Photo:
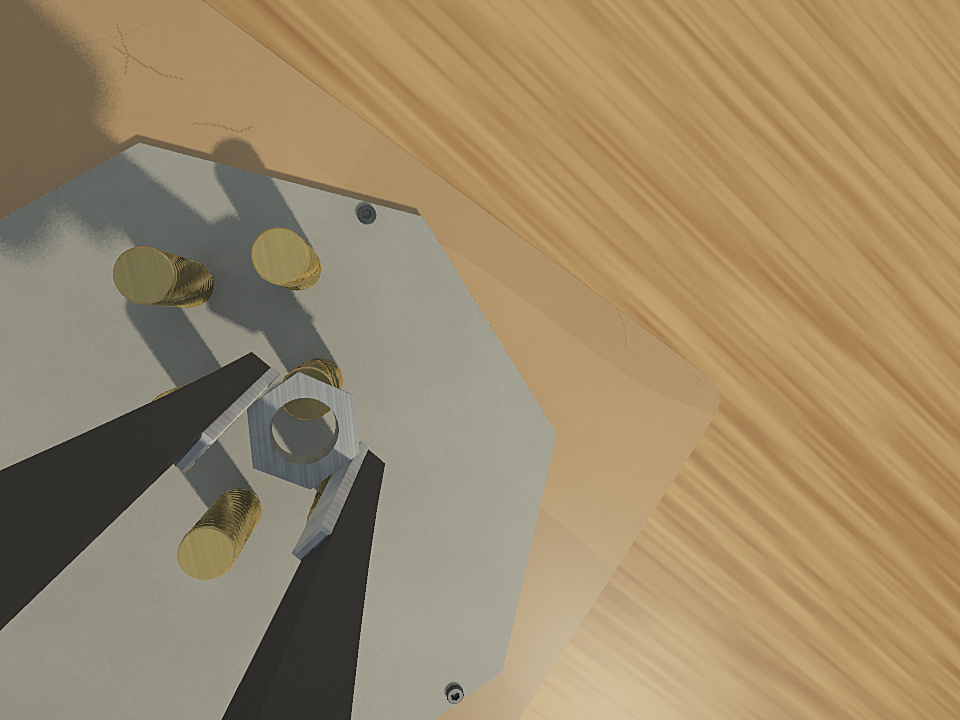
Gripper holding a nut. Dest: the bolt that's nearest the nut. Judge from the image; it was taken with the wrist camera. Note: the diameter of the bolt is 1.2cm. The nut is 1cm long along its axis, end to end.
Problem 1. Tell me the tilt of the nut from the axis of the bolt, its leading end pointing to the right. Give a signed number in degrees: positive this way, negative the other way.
-7
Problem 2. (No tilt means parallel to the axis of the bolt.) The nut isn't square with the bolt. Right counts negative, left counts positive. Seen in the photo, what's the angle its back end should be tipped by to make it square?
7°
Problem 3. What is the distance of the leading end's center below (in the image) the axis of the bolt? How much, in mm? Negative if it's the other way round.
5.8
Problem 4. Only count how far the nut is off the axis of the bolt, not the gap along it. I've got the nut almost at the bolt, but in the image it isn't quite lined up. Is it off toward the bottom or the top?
bottom
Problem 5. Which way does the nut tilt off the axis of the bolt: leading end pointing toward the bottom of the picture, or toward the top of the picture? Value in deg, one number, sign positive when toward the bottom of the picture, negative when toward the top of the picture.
4
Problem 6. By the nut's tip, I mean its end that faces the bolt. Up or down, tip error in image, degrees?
Down 4°
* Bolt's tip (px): (307, 393)
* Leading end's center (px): (304, 425)
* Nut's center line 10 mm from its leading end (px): (304, 430)
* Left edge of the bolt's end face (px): (279, 394)
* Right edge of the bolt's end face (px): (335, 393)
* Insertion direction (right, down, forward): [-0.18, -0.07, 0.98]
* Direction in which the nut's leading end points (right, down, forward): [-0.30, 0.01, 0.95]
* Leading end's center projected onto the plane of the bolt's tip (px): (307, 420)
